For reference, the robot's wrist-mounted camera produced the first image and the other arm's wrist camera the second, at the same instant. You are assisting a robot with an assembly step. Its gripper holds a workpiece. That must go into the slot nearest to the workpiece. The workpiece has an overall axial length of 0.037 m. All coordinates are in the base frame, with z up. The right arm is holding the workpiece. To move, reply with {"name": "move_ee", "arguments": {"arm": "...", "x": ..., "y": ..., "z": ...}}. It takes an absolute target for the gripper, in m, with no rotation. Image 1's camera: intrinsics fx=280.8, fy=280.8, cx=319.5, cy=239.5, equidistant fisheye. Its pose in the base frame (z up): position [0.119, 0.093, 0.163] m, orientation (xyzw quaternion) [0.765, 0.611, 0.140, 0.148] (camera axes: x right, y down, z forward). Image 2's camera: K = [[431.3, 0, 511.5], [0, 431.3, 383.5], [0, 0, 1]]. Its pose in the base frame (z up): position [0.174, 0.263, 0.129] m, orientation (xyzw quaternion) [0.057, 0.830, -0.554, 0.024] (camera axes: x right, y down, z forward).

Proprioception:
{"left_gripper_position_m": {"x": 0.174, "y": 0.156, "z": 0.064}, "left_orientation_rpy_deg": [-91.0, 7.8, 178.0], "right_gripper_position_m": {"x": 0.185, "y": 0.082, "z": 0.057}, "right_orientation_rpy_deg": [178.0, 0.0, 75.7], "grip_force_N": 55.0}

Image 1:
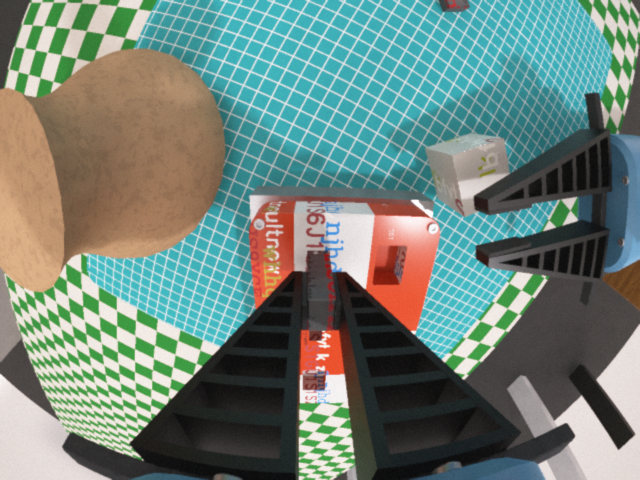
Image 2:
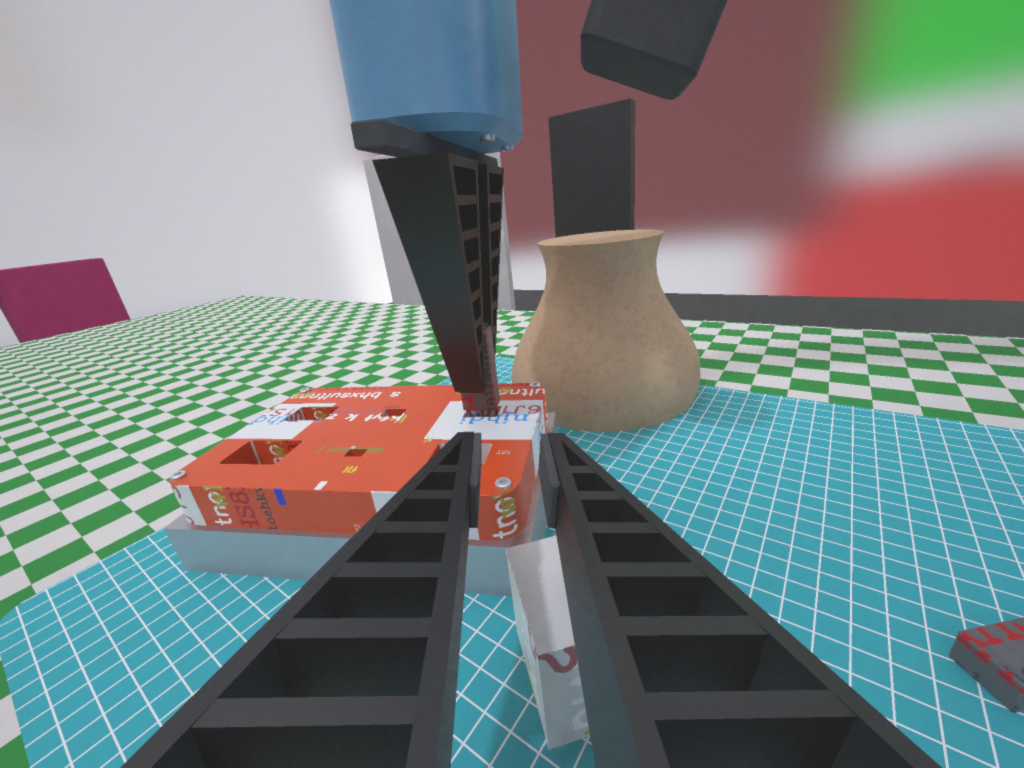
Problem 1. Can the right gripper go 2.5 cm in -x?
{"name": "move_ee", "arguments": {"arm": "right", "x": 0.160, "y": 0.082, "z": 0.057}}

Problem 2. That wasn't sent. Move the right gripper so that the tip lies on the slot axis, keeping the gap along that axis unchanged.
{"name": "move_ee", "arguments": {"arm": "right", "x": 0.185, "y": 0.082, "z": 0.057}}
